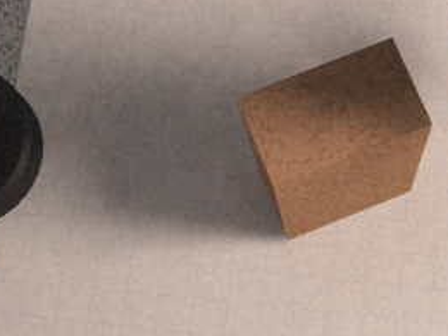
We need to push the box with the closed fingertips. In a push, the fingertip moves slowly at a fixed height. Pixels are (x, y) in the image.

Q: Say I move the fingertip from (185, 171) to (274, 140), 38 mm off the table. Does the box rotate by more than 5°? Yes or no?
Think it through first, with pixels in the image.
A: In the image, it goes mostly right.
The center of mass is at (334, 150). Projected to the push's height, it's at (334, 157).
The push's line passes above the center of mass.
Pushing right, above the center of mass, turns it clockwise.
Answer: Yes
